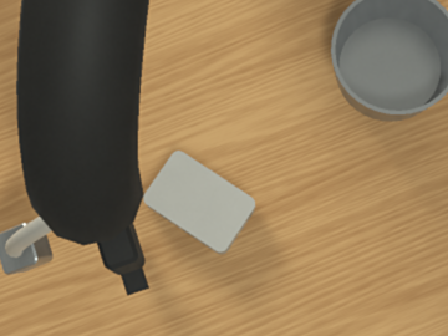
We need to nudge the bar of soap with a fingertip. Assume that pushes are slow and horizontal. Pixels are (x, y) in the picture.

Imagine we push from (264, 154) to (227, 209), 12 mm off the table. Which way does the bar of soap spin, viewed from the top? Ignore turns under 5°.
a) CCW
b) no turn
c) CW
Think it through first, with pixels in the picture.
In the picture, it goes mostly down.
The center of mass is at (200, 202).
The push's line passes right of the center of mass.
Pushing down, right of the center of mass, turns it clockwise.
Answer: c
